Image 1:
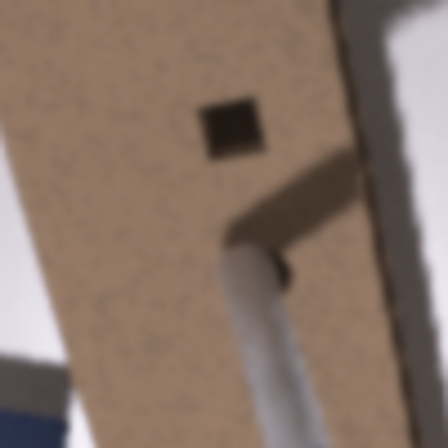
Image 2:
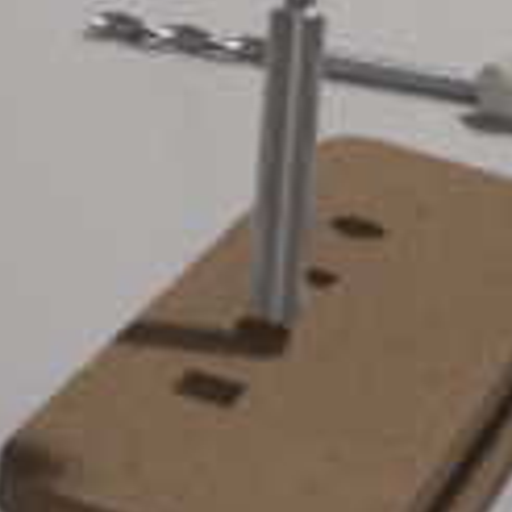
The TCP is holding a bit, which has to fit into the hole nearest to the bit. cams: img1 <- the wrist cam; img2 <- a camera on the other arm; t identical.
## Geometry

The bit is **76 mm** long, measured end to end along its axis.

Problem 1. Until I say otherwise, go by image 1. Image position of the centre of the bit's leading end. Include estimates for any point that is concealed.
(243, 263)
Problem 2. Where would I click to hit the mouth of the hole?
(265, 275)
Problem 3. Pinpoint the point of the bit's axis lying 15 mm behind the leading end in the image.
(268, 347)
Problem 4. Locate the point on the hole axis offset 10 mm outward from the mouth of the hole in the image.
(258, 311)
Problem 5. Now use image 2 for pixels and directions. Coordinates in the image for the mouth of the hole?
(263, 329)
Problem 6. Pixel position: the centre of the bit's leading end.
(273, 323)
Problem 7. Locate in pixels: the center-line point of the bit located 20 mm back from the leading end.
(288, 139)
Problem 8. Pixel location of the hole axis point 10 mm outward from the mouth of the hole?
(279, 246)
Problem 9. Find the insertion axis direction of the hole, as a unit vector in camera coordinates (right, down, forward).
[-0.20, 0.91, 0.36]
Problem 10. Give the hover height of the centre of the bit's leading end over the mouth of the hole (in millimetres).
2.4 mm
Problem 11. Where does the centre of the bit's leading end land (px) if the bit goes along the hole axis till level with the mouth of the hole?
(269, 343)
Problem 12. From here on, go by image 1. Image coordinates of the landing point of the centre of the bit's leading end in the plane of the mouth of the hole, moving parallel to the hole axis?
(244, 255)
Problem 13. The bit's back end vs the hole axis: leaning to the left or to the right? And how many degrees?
right, 17.4°
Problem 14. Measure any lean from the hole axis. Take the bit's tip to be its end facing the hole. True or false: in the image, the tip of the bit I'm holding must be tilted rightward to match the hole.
True
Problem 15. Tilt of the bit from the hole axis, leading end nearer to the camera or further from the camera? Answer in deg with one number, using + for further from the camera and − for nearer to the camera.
-12.7
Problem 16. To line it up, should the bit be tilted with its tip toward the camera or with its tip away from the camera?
Tilt it 12.7° with its tip away from the camera.
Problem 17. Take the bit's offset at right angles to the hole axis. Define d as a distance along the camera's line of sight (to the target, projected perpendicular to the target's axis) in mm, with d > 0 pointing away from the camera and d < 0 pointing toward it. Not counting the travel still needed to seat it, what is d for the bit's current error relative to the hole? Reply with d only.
-2.1
